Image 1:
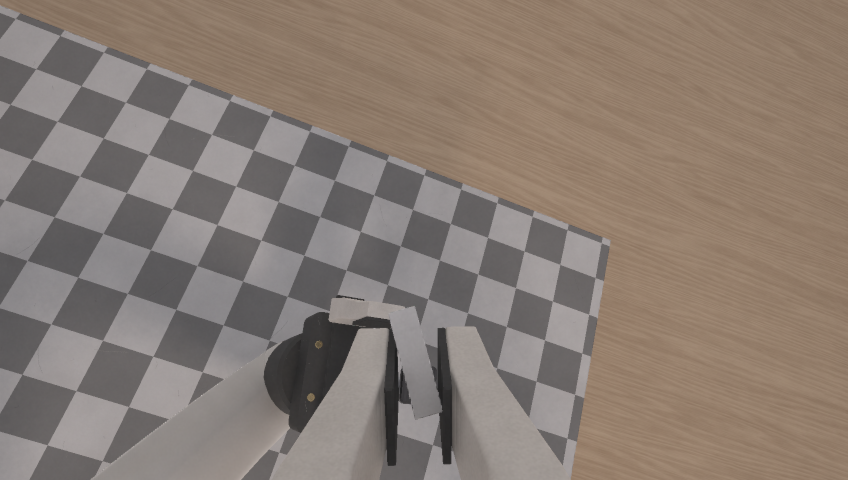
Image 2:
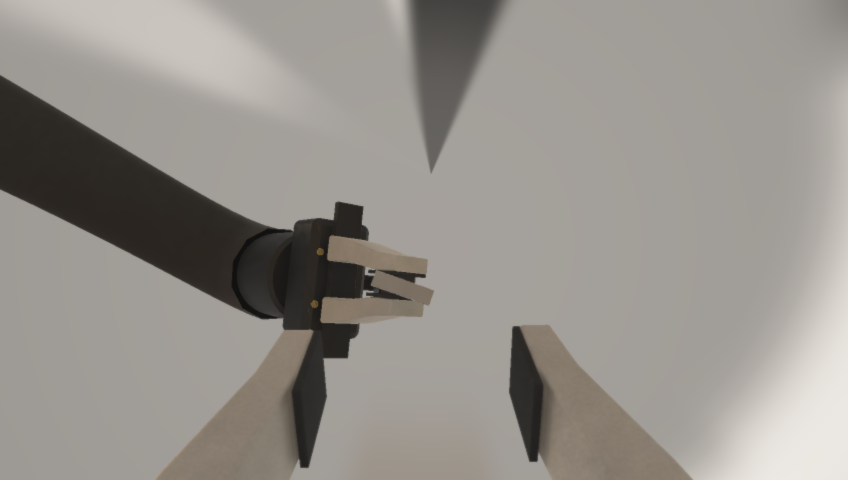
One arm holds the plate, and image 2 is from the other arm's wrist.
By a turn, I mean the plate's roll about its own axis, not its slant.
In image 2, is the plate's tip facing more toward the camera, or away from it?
Toward
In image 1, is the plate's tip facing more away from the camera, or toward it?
Away
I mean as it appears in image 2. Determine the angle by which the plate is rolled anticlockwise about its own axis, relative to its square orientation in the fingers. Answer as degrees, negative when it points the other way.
-14
